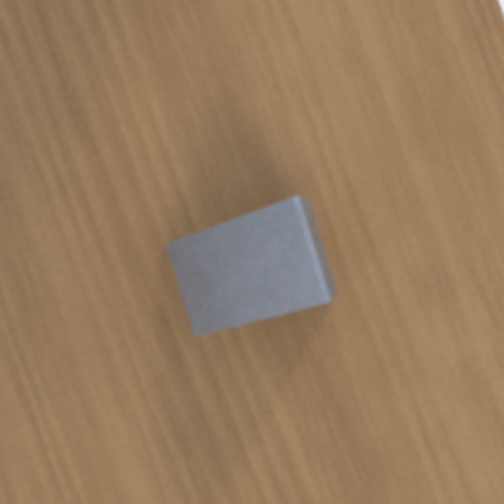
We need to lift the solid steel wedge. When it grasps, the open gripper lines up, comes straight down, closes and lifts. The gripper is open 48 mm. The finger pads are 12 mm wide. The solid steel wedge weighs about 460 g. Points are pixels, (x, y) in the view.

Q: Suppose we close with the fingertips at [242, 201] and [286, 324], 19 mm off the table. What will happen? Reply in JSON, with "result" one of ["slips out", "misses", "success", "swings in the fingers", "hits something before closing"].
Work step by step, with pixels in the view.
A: Way in: clear.
The fingers overlap it by 20 mm from their tips.
Width at the pads: 37 mm
Once gripped, the pads press on it head-on.
Weight: about 460 g
Center of mass: [268, 262], 1 mm horizontally from the middle of where it's gripped
The pads can hold that.
Answer: {"result": "success"}
